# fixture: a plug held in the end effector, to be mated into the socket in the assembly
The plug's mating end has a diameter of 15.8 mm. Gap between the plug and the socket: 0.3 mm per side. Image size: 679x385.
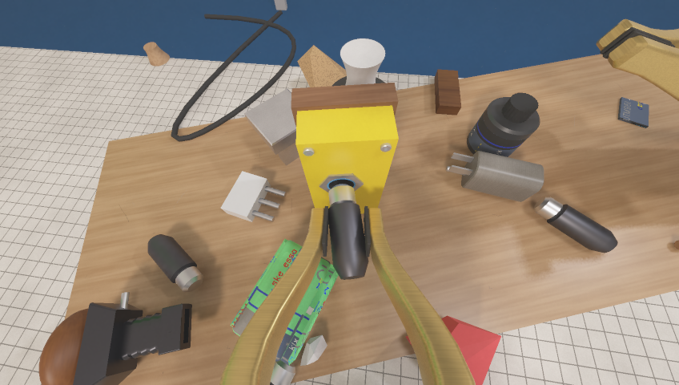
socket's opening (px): (341, 185)
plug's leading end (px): (340, 188)
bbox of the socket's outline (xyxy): [328, 179, 354, 191]
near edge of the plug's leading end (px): (340, 184)
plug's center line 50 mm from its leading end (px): (352, 272)
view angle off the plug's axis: 63 deg
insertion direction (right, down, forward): [-0.05, -0.90, 0.44]
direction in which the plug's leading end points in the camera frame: [-0.11, -0.89, 0.44]
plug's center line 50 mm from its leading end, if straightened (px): (345, 273)
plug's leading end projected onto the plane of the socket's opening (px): (340, 181)

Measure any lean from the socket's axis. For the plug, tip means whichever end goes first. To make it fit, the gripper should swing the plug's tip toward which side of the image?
Right

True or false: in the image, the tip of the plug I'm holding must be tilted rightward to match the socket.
True

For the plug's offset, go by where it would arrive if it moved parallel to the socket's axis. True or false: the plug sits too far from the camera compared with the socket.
False

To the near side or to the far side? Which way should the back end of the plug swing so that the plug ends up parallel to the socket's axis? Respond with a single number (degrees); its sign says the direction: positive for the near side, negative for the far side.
0

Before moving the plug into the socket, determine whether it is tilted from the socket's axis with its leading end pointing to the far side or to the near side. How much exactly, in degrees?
0 deg
